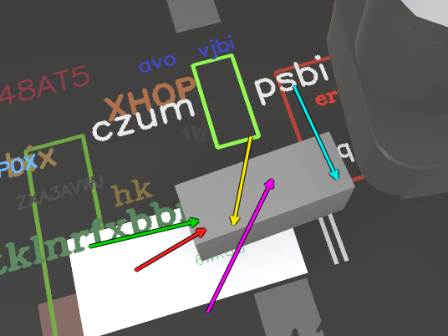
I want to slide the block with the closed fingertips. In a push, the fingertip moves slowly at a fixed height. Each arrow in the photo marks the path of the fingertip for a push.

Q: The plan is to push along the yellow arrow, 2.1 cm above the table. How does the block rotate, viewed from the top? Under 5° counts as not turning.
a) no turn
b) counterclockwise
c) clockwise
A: b

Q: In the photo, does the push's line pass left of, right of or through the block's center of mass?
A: Left of it

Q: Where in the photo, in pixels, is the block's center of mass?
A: [263, 198]

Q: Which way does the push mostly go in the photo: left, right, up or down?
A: down

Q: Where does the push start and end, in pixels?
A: From [250, 137] to [233, 223]
